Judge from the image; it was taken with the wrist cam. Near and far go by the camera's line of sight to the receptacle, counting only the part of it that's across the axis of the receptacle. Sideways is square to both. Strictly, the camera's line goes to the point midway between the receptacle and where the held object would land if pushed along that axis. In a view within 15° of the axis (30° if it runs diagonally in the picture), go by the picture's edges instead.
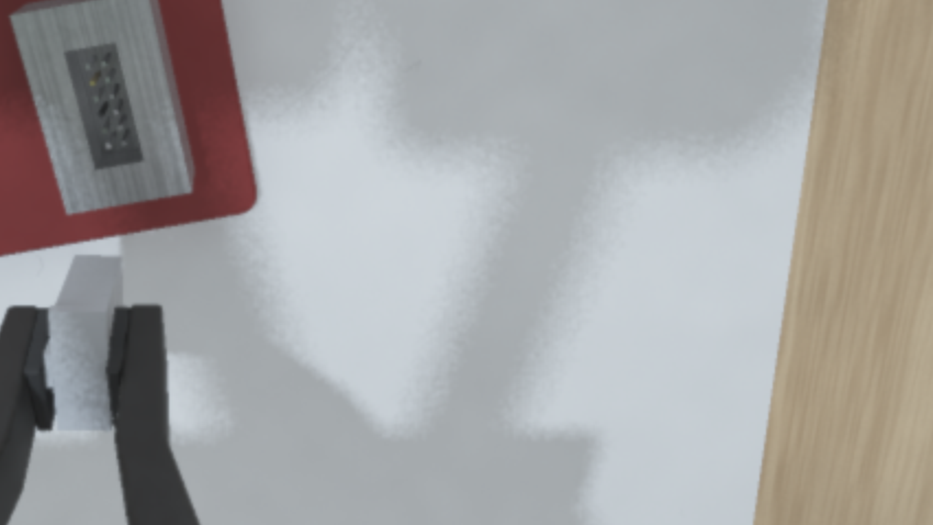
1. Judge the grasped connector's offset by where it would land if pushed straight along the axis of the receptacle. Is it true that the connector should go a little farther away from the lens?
No
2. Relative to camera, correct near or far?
Near
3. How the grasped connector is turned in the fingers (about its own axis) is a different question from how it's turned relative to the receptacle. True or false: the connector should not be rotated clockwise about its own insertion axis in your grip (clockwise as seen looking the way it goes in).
True
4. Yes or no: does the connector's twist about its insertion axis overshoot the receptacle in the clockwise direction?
Yes
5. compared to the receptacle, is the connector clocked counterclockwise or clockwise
clockwise
